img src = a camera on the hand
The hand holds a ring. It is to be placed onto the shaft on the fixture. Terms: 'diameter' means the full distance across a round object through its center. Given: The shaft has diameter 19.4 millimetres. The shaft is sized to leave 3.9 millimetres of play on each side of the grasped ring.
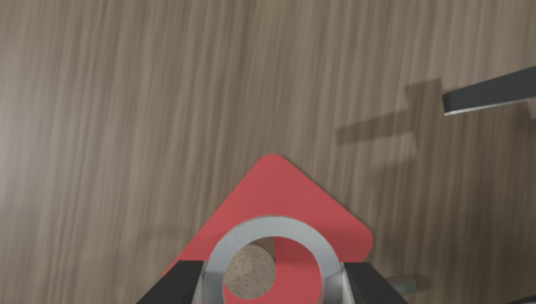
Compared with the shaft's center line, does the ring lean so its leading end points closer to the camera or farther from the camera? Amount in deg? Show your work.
If it were straight, the ring would be seen about 19° from end-on
It's seen about 19° from end-on
Its rear end leans 19 - 19 = 0°
Answer: 0°
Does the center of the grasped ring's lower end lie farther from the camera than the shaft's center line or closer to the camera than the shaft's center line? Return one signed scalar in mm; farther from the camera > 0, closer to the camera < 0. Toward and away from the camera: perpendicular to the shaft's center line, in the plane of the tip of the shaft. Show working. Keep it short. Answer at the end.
Leading end at [272, 282], shaft at [248, 271]
Gap along the axis ≈ 28.0 mm
Pushed straight on, it lands at [272, 254]
Its miss has a component of 19.5 px closer to the camera
Scale that way ≈ 2.83 px/mm
Offset = 19.5 / 2.83 = 6.9 mm
Answer: -6.9
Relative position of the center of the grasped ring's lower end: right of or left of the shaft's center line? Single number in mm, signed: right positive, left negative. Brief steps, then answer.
Leading end at [272, 282], shaft at [248, 271]
Gap along the axis ≈ 28.0 mm
Pushed straight on, it lands at [272, 254]
Its miss has a component of 21.5 px right
Scale that way ≈ 2.8 px/mm
Offset = 21.5 / 2.8 = 7.7 mm
Answer: 7.7
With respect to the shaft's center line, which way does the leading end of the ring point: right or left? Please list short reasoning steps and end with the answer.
Leading end at [272, 282]
10 mm back along its center line: [276, 296]
If it were straight, that would be at [272, 297]
The difference has a component of 3.1 px right
At about 4.07 px/mm, that's 3.1 / 4.07 = 0.8 mm
Its rear end leans asin(0.8 / 10) = 5° that way, so its leading end points left
Answer: Left
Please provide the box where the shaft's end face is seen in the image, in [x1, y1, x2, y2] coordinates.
[221, 244, 276, 299]
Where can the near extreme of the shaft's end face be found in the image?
[251, 244]
